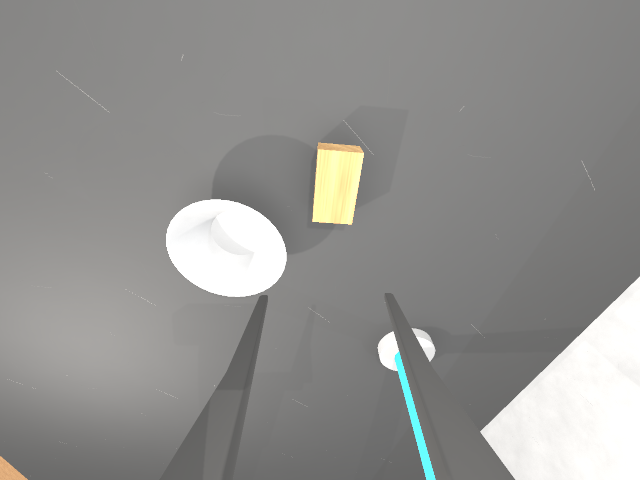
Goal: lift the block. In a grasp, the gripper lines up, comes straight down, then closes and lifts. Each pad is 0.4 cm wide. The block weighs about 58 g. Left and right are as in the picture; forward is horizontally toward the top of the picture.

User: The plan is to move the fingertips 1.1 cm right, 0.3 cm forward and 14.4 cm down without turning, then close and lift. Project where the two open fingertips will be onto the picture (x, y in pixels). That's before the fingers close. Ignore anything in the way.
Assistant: (300, 191) and (363, 190)

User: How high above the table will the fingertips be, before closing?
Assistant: 3.3 cm

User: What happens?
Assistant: The fingers miss it, and close on air.
